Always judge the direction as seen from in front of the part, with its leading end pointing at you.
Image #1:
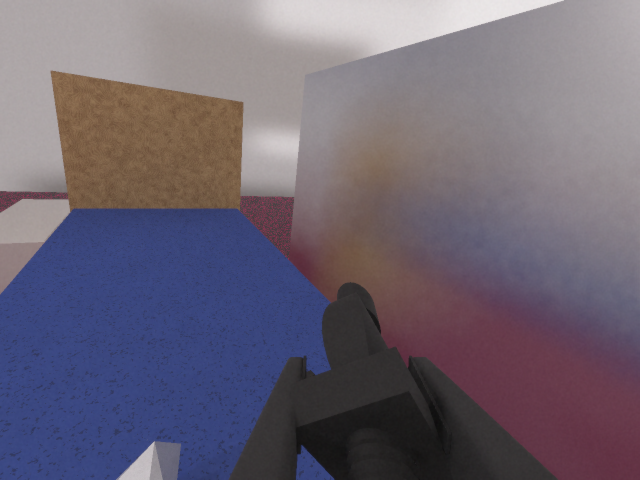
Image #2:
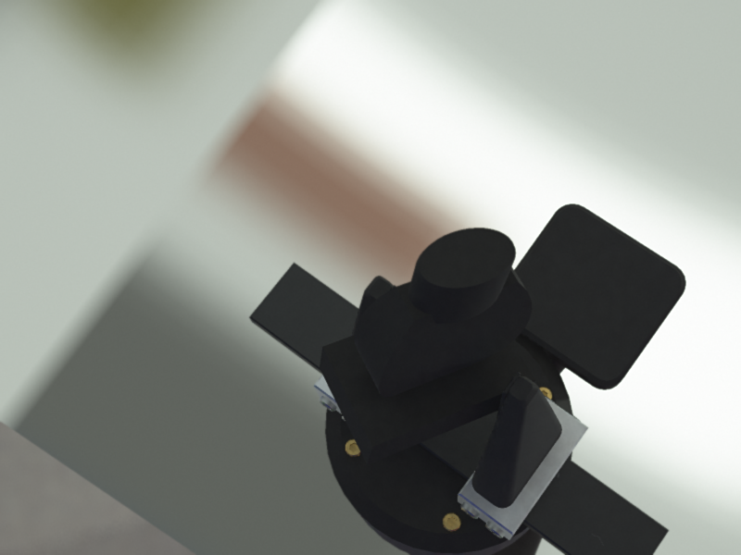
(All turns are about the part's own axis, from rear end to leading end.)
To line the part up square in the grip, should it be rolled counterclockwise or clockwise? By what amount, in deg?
counterclockwise, 27°
